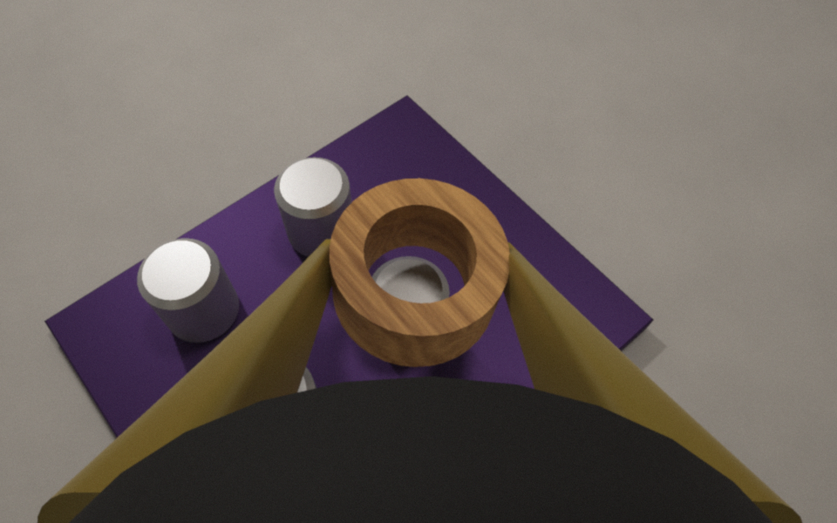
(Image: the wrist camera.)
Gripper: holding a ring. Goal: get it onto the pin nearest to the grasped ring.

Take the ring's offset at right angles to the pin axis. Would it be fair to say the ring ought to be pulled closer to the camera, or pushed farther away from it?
pushed
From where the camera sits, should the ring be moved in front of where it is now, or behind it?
behind
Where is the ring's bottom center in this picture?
(414, 289)
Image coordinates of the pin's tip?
(408, 288)
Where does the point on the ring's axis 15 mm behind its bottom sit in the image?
(419, 261)
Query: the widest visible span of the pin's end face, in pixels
68 px
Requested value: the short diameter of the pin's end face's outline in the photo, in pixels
60 px
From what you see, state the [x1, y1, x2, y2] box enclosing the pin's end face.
[374, 259, 442, 319]
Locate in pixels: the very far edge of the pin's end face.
(409, 259)
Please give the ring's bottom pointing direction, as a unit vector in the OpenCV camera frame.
[-0.08, 0.49, 0.87]
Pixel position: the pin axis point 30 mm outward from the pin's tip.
(408, 231)
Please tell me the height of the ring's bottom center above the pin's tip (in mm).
9.3 mm
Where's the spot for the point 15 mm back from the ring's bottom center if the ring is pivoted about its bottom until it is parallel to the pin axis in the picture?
(415, 262)
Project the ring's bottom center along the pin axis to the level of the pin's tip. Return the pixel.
(414, 305)
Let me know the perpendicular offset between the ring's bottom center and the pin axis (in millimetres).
5.1 mm
